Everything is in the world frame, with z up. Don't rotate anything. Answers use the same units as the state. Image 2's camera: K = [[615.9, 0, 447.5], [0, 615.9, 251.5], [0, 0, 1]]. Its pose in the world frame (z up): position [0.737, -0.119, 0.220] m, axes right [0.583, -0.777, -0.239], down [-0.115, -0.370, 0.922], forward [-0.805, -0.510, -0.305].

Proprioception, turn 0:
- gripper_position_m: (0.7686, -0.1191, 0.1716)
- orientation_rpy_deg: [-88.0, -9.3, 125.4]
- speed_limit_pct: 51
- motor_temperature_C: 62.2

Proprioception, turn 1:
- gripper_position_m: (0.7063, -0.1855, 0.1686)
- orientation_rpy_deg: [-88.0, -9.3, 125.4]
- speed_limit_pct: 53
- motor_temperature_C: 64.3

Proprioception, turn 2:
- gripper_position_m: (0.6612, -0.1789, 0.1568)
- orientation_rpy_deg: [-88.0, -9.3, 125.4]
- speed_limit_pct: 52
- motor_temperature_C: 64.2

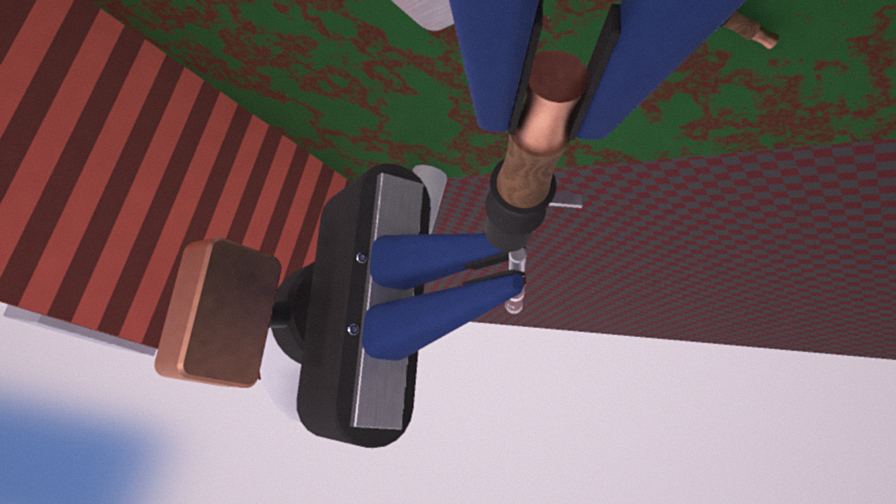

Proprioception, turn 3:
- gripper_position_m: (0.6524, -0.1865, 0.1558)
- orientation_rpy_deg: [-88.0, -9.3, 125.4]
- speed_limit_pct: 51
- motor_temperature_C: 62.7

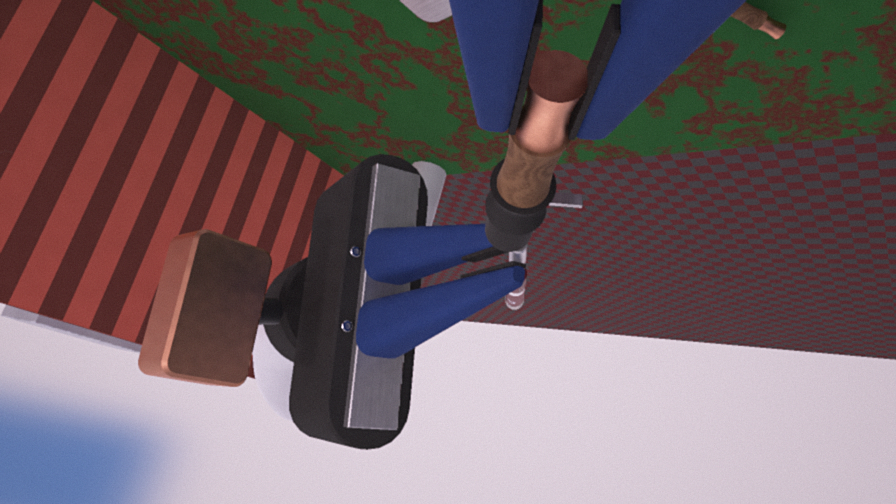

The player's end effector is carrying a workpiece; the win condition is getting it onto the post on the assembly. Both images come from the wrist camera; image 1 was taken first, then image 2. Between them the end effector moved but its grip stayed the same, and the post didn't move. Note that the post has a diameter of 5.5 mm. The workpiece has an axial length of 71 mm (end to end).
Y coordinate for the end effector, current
-0.1865 m
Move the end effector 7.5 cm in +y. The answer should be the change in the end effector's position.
(0.0000, 0.0750, 0.0000)
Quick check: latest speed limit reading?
51%
